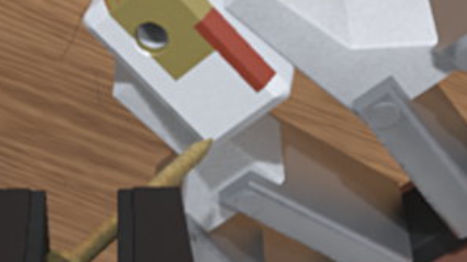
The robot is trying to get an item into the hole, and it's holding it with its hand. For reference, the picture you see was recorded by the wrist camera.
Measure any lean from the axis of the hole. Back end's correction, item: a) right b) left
a

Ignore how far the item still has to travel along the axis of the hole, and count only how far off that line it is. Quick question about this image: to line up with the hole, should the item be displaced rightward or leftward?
It should be displaced leftward.

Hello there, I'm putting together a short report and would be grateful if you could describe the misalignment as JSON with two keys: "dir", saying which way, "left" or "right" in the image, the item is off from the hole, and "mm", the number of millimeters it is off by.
{"dir": "right", "mm": 12.8}

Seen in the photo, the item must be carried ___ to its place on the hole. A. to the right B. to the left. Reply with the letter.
B

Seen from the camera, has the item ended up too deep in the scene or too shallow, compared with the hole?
Too deep

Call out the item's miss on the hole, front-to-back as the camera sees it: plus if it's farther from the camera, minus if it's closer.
+9.7 mm
